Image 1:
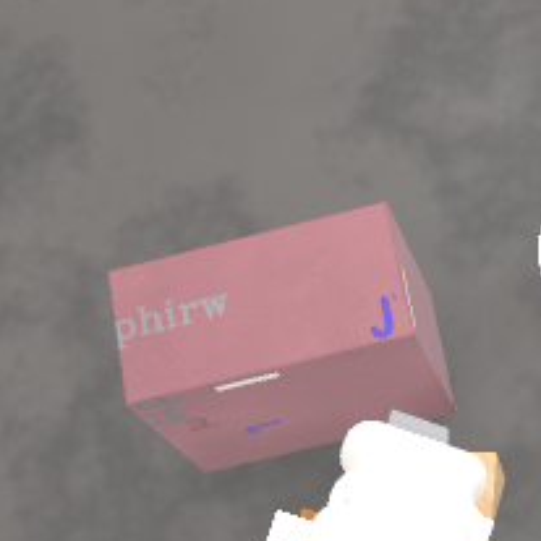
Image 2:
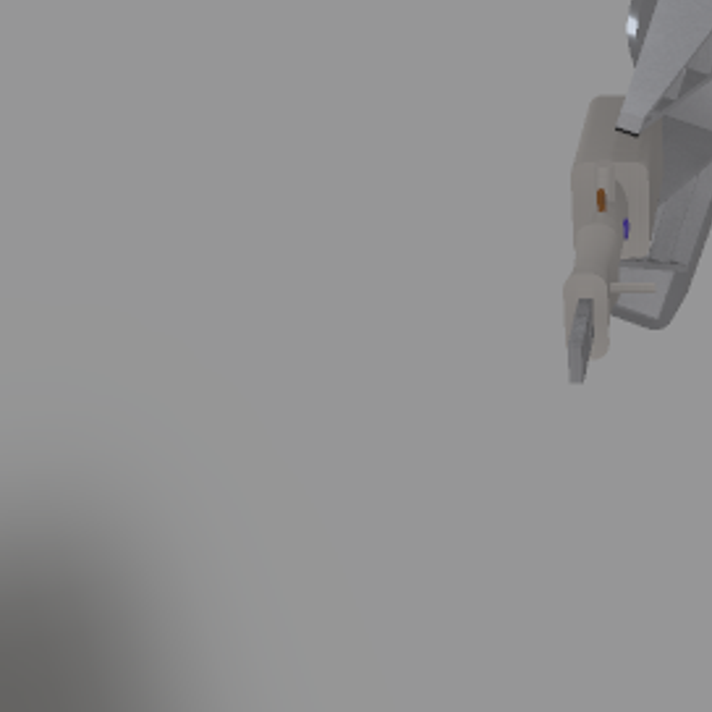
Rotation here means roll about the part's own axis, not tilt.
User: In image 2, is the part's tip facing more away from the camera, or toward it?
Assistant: toward
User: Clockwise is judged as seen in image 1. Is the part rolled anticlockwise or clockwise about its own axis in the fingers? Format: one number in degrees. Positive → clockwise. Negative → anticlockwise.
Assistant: +18
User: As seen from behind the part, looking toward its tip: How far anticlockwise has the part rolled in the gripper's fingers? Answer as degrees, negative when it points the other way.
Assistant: -18
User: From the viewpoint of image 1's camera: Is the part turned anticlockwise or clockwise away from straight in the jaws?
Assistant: clockwise
